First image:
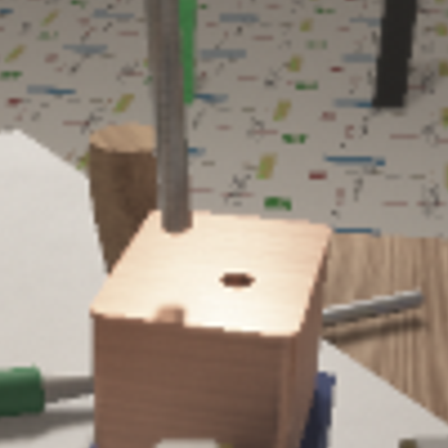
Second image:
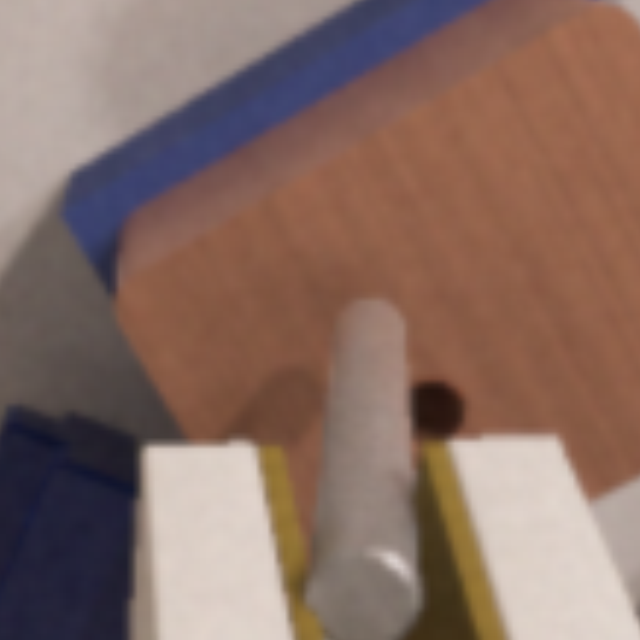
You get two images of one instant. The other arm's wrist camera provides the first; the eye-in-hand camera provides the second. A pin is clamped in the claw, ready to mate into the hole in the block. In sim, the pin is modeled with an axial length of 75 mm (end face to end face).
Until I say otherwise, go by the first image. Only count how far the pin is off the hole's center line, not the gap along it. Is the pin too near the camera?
No
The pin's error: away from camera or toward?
Away from the camera.
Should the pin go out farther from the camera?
No
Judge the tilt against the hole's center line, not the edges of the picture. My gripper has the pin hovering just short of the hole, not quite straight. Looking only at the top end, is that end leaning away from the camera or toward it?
Toward the camera.
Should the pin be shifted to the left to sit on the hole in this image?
No
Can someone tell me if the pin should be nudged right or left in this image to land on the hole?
It should be nudged right.
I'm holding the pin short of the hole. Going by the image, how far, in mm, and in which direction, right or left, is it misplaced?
12.5 mm, left
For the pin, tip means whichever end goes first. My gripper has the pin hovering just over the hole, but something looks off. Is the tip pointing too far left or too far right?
Too far right.
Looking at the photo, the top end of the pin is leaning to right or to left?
left
